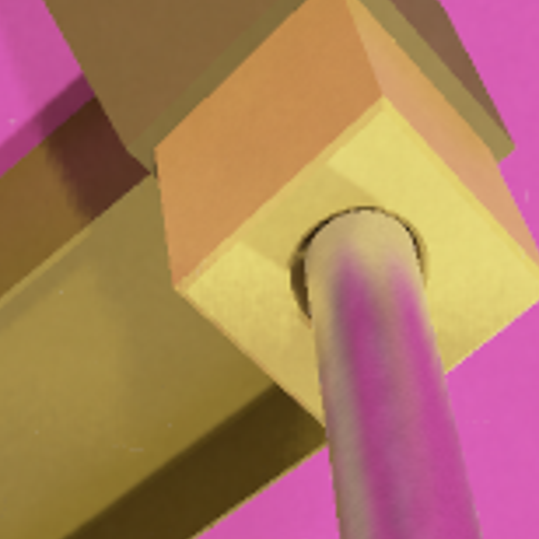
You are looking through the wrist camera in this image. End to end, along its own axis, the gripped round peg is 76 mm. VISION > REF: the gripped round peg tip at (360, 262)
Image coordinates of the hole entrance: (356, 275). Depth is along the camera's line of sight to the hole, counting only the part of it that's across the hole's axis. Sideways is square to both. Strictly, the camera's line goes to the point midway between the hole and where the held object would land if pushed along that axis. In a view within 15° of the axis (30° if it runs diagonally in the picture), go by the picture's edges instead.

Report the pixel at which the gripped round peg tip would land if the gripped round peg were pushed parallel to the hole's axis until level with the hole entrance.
(357, 253)
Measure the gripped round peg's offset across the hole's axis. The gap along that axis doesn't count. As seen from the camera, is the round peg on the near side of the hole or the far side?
near
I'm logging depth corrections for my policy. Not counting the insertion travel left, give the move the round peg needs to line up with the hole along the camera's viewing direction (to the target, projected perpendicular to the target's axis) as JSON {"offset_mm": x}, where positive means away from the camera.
{"offset_mm": 2.4}
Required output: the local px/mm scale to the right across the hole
9.8
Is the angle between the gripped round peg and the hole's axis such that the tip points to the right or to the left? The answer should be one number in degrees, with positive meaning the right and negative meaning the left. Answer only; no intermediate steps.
3
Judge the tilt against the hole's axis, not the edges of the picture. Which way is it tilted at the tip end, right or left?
right
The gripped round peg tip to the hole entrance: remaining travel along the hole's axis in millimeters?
2.0 mm
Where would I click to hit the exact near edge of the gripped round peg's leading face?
(345, 214)
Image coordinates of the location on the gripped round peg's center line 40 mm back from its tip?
(400, 486)
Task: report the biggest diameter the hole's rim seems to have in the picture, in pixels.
136 px
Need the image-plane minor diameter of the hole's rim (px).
116 px
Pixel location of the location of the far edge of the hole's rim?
(373, 329)
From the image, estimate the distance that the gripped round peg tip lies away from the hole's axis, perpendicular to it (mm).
2.5 mm
